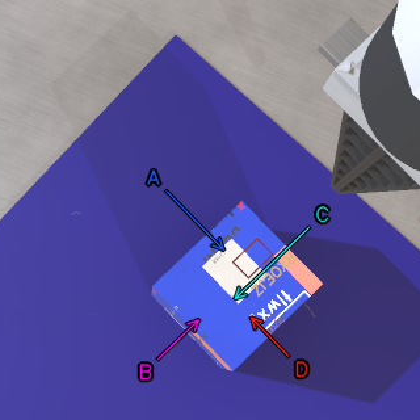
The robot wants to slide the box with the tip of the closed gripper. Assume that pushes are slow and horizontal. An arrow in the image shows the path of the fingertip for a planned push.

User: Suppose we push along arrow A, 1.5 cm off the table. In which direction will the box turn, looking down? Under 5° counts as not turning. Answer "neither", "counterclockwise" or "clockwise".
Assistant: clockwise
